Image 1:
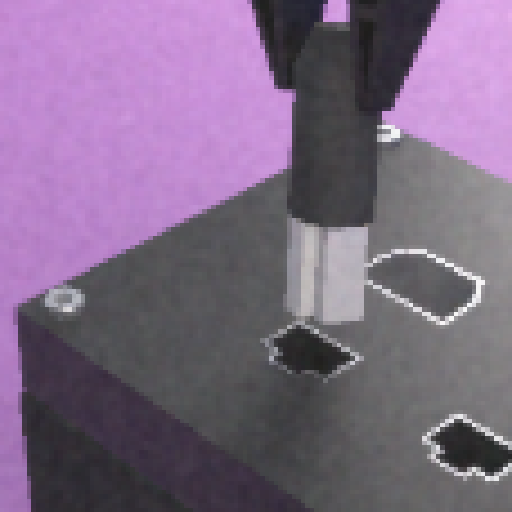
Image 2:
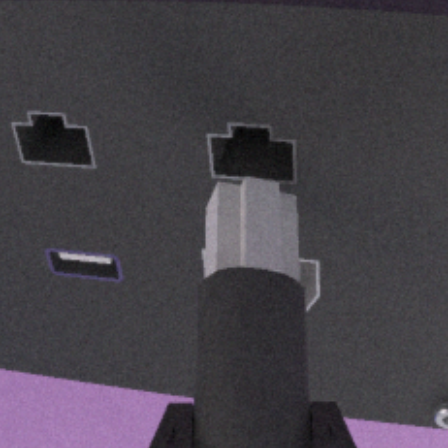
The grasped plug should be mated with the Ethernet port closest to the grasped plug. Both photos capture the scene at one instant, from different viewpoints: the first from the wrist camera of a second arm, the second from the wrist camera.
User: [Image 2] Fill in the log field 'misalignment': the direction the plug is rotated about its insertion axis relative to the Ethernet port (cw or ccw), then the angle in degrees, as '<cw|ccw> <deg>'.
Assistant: cw 22
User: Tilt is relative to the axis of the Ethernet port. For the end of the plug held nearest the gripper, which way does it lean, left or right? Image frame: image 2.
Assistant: right
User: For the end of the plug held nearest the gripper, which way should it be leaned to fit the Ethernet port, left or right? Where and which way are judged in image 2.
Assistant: left
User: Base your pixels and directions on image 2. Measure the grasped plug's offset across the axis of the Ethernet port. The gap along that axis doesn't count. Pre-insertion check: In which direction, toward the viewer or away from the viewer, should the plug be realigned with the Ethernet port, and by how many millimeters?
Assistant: Toward the viewer, 3.2 mm
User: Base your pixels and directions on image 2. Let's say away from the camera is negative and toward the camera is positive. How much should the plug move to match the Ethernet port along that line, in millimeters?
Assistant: +3.2 mm
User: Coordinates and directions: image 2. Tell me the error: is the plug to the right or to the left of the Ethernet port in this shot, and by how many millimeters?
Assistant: To the right, 1.8 millimeters
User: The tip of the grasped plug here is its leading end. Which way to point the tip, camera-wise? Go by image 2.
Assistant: Away from the camera.
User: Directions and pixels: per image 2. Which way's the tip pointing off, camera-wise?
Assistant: Toward the camera.
